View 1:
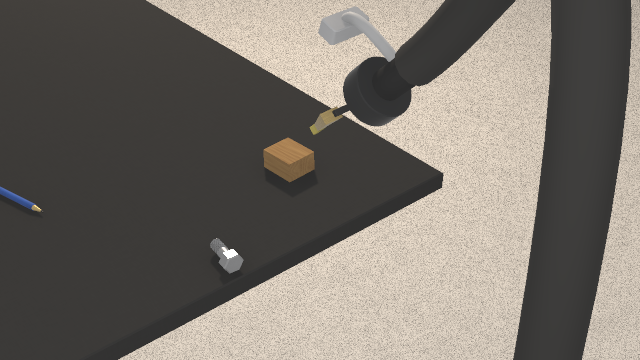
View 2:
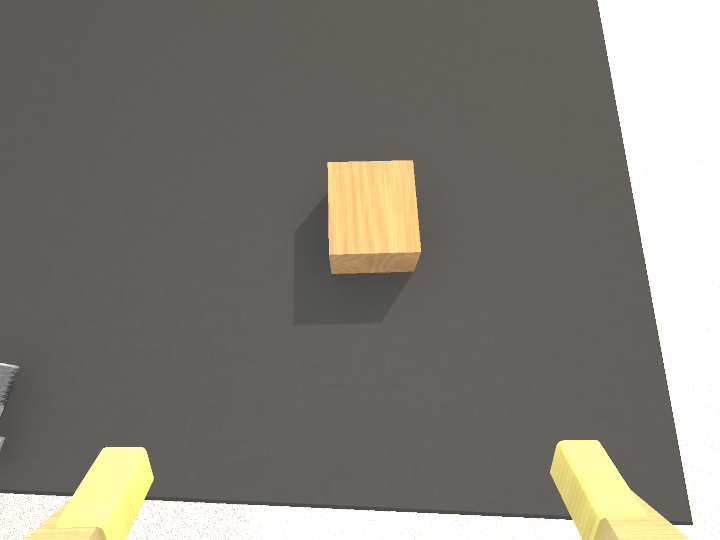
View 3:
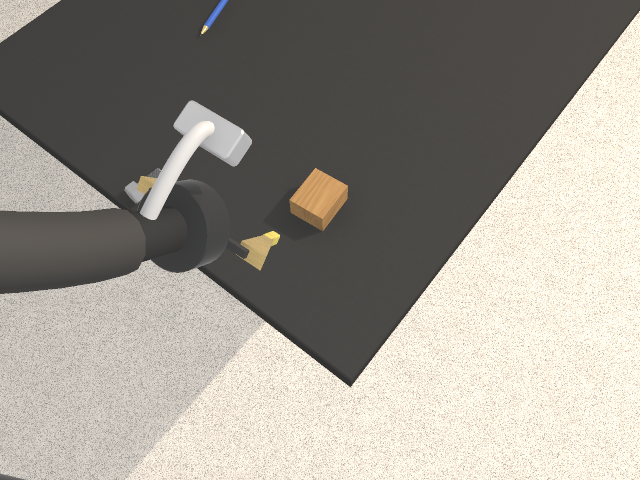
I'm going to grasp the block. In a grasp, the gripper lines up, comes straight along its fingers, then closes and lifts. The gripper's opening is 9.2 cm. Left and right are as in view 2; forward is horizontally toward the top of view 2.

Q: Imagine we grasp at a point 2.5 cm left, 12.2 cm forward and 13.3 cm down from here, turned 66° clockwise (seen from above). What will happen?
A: A finger catches its edge, and pushes it aside.
